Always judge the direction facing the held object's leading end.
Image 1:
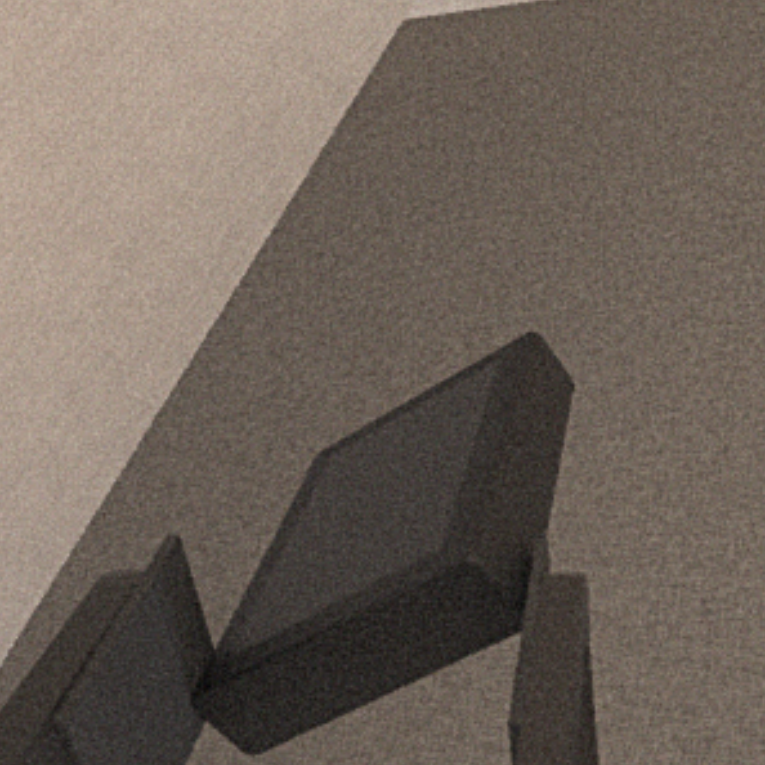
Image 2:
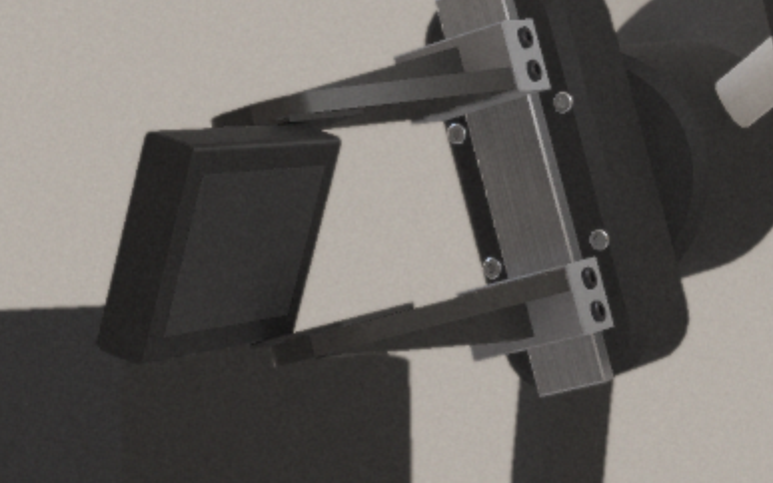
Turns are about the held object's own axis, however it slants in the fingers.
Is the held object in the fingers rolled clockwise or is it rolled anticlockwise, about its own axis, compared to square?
clockwise
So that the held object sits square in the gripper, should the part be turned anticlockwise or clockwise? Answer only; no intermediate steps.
anticlockwise
